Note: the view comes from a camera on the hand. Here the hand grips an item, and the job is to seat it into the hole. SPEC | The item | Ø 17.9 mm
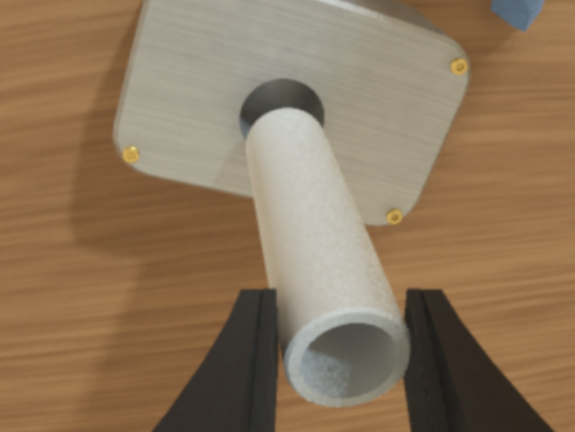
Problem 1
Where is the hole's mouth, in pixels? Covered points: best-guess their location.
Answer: (282, 119)
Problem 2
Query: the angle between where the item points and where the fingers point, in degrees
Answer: 9
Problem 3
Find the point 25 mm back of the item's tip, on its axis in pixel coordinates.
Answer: (300, 196)
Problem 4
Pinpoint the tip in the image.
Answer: (285, 145)
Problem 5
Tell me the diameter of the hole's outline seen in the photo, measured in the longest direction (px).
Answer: 86
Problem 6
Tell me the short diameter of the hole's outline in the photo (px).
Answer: 78
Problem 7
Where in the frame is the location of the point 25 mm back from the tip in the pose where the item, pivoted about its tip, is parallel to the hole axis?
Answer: (299, 196)
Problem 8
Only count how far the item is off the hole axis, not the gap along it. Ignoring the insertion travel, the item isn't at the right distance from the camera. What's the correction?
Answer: Bring it closer to the camera.
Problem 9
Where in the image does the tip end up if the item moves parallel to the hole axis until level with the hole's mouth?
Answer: (282, 133)
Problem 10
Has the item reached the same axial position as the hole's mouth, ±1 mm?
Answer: No
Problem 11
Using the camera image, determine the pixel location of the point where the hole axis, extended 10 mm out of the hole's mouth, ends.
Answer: (286, 135)
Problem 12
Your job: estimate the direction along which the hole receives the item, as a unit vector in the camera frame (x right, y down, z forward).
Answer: [-0.14, -0.57, 0.81]
